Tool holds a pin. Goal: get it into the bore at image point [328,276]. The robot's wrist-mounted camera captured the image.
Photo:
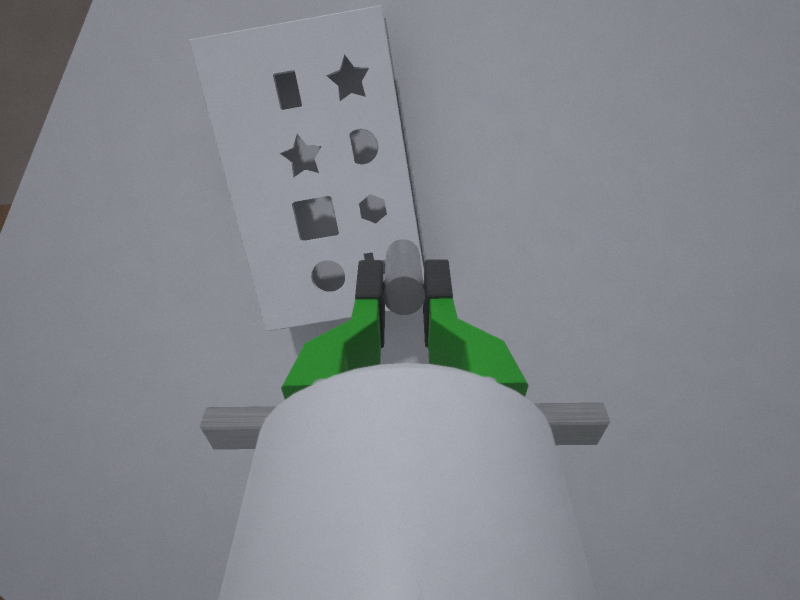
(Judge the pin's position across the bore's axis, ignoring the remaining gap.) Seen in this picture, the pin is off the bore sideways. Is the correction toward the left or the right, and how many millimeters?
Toward the left, 31.9 mm

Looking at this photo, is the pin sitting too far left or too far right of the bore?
It's sitting too far right.

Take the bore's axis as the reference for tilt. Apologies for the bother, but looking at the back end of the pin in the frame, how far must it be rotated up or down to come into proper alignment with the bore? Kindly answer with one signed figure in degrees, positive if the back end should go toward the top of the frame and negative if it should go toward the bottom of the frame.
+8.0°

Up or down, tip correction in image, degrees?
Down 8.0°

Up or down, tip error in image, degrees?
Up 8.0°

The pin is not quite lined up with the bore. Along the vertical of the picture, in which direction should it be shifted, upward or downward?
Downward

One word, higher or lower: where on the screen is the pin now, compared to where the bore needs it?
higher
